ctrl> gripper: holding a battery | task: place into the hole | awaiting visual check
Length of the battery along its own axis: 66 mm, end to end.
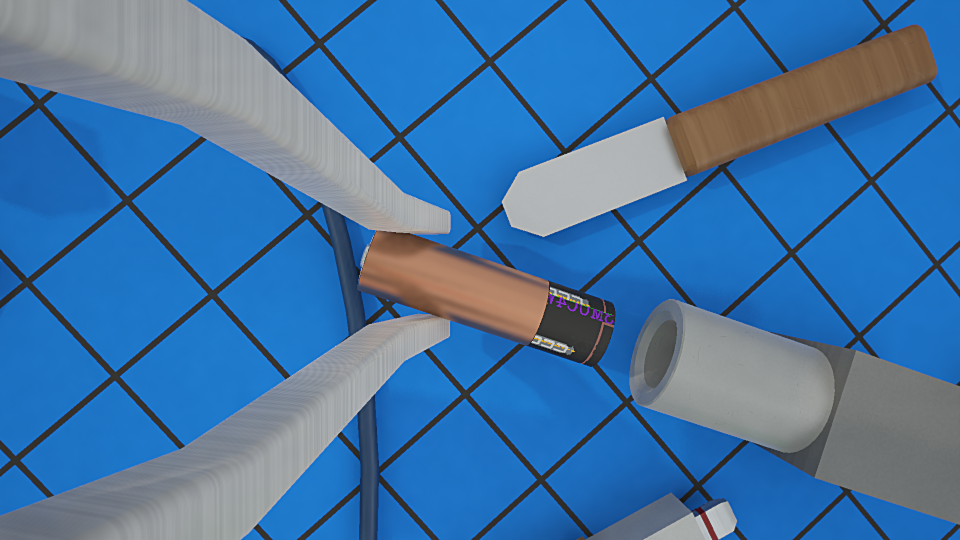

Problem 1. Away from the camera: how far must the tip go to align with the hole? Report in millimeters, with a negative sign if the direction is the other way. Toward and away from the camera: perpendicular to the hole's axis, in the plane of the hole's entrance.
3
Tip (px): [601, 334]
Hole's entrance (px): [654, 351]
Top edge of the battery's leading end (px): [611, 302]
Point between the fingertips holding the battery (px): [432, 274]
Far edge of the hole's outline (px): [641, 346]
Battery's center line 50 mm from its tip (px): [423, 275]
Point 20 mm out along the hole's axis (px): [587, 328]
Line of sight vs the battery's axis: 72°
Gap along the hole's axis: 17 mm
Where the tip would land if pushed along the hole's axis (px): [658, 353]
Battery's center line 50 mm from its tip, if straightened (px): [423, 275]
